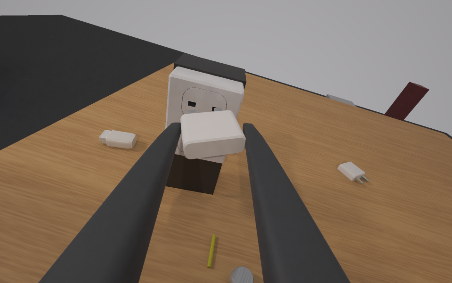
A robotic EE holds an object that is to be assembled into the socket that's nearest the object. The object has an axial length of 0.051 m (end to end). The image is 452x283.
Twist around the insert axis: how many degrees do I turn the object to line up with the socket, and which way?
12°, clockwise

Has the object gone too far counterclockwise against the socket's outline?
Yes

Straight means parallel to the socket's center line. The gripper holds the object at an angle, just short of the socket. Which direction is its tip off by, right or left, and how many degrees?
Left, 15 degrees

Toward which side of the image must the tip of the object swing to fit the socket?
Right

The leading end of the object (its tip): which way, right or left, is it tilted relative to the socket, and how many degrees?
Left, 15°

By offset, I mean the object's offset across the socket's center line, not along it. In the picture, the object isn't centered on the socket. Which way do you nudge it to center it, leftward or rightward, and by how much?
Leftward, 1.8 mm

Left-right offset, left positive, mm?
-1.8 mm

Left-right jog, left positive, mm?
1.8 mm

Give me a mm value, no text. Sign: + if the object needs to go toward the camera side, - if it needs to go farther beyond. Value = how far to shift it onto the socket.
-2.4

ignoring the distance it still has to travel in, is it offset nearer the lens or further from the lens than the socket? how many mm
nearer the lens, 2.4 mm

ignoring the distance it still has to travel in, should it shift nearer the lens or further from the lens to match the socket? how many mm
further from the lens, 2.4 mm
